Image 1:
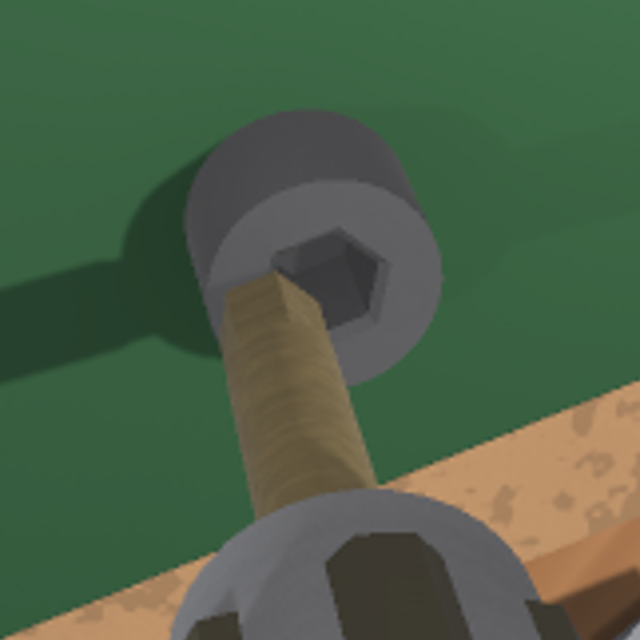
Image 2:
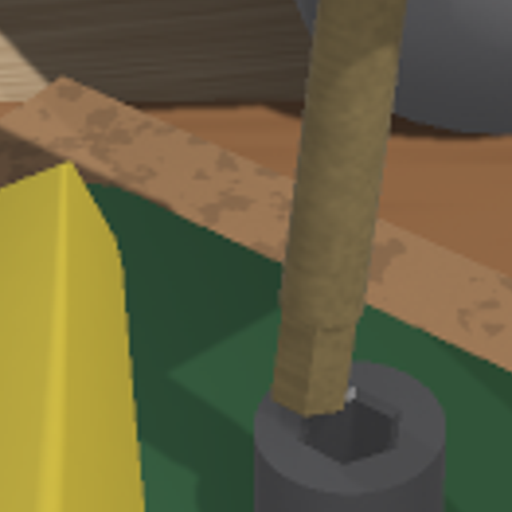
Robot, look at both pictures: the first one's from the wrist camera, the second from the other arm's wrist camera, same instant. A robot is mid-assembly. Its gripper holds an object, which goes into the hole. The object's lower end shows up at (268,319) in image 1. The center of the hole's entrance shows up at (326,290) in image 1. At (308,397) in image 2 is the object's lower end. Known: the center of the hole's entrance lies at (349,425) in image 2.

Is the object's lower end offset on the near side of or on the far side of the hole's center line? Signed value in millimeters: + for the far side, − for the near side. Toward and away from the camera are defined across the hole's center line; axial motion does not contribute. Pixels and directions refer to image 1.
0

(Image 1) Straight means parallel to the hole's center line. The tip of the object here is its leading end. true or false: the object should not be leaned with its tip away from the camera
true

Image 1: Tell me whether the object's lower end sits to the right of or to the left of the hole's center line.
Left
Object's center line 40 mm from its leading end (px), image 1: (337,578)
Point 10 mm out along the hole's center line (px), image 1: (353,365)
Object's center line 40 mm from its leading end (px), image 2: (361,12)
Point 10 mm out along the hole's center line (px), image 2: (350,341)
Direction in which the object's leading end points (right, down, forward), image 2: [-0.13, 0.95, 0.28]
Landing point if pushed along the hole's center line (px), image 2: (308,403)
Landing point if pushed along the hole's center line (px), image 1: (266,314)

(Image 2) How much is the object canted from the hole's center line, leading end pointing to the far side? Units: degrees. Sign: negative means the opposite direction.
-9.3

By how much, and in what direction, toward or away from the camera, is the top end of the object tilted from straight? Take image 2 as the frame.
9.3° away from the camera
